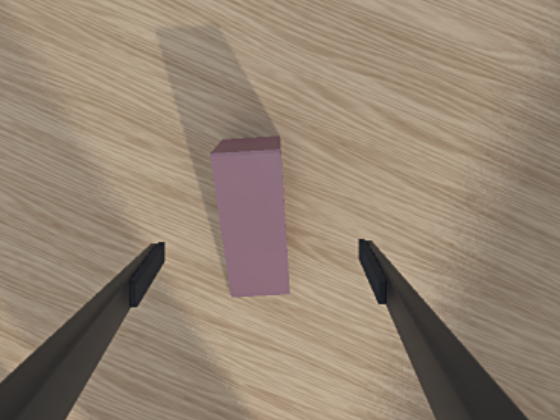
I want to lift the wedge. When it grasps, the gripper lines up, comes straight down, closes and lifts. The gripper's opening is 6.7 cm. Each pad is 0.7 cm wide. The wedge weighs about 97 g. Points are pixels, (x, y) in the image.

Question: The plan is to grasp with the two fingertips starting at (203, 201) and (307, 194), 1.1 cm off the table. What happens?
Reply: It's held firmly, and lifts cleanly.
